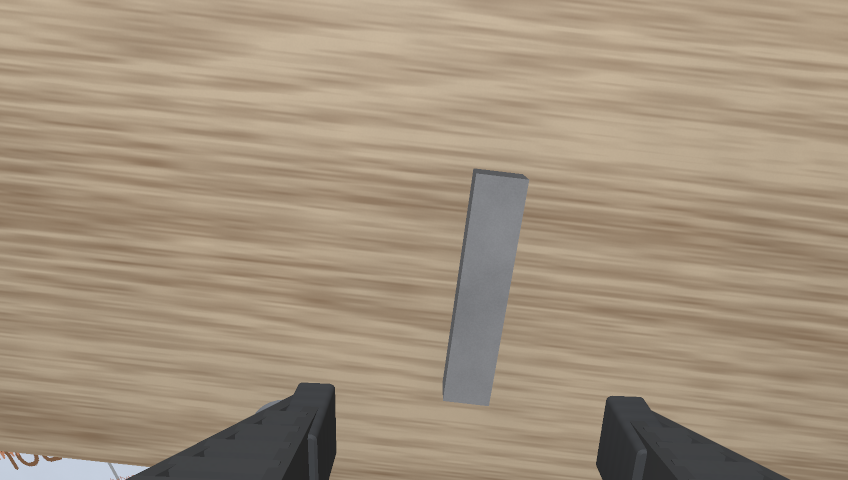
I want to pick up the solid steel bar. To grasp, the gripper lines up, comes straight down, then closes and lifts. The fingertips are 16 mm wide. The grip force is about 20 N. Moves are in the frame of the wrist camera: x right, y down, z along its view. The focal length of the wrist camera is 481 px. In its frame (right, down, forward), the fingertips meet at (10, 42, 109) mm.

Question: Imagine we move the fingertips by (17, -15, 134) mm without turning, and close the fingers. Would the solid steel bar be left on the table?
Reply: No

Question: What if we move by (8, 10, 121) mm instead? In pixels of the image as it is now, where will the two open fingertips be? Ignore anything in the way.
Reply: (398, 345) and (524, 351)

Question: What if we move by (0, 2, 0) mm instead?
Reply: (336, 427) and (600, 439)

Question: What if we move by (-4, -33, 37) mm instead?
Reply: (343, 266) and (541, 274)

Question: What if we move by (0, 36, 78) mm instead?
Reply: (372, 436) and (526, 442)

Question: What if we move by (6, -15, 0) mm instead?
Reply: (362, 354) and (627, 365)

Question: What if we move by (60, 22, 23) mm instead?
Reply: (568, 466) and (787, 476)

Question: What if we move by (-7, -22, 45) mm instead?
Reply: (339, 299) and (525, 306)

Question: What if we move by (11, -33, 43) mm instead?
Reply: (396, 263) and (586, 271)
